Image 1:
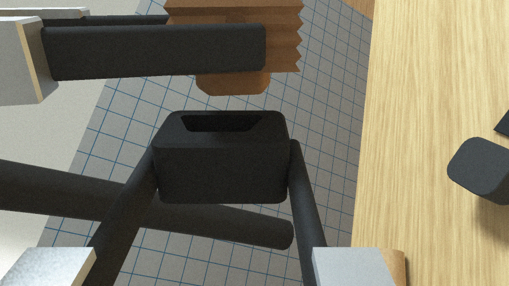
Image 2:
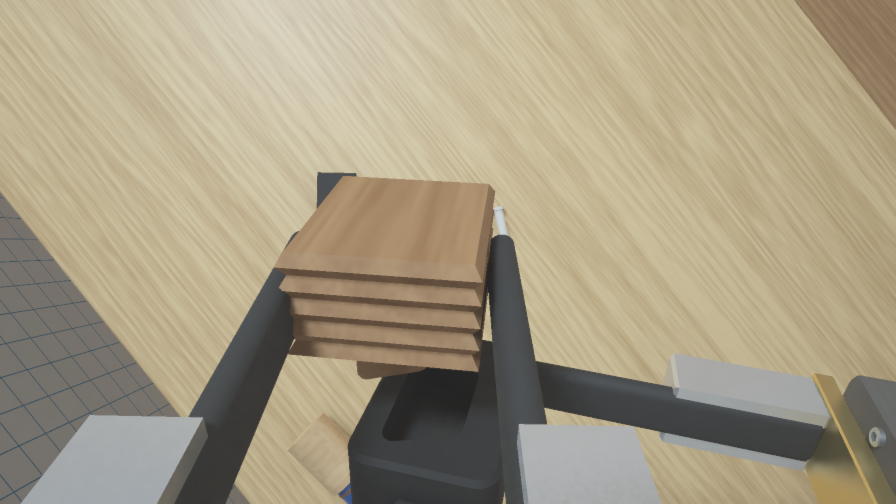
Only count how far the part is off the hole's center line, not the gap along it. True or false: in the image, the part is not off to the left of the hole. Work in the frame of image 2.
False

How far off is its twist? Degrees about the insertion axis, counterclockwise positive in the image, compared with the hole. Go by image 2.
+6.6

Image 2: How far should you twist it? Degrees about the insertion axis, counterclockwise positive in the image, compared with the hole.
-6.6

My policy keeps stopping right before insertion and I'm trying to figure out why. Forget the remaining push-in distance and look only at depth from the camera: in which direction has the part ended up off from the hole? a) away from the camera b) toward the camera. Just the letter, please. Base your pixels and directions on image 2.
a

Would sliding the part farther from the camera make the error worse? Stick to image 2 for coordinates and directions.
Yes
